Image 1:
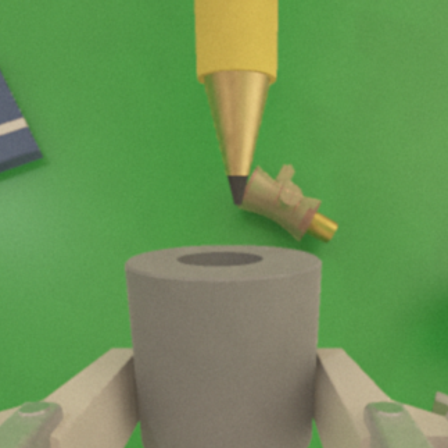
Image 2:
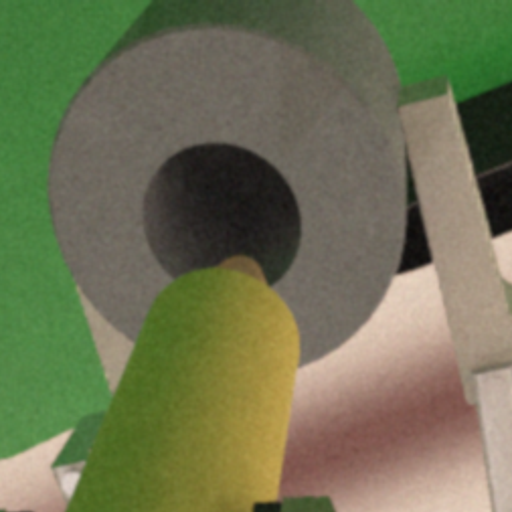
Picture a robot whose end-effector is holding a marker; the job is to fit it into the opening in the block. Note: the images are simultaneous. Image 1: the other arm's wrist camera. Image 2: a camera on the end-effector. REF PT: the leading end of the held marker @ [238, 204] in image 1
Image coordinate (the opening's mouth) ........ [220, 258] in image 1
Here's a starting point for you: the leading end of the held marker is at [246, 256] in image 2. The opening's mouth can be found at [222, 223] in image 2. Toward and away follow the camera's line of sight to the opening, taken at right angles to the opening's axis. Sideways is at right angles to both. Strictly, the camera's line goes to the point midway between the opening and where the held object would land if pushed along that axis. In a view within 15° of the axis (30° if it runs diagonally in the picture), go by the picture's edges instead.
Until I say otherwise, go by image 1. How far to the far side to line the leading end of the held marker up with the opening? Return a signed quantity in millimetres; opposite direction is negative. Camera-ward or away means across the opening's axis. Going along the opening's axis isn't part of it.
1.1
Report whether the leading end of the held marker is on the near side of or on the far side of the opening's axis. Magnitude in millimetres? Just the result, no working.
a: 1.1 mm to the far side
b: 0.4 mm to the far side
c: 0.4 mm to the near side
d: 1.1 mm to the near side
d
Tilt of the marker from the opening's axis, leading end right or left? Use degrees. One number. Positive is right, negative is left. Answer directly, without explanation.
0
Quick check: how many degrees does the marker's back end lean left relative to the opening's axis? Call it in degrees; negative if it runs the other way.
0
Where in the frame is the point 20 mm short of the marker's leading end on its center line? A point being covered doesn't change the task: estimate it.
[237, 108]
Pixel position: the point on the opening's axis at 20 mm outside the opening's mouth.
[218, 170]
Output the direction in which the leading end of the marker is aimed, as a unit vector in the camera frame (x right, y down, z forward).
[0.00, 0.95, 0.31]
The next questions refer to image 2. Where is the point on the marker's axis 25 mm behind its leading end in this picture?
[223, 341]
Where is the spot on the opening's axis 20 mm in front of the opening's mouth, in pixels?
[202, 281]
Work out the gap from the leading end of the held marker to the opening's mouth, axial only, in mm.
12.6
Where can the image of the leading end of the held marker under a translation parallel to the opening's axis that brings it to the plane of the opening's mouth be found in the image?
[256, 222]
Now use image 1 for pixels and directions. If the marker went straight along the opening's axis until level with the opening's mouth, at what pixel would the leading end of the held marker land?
[238, 259]
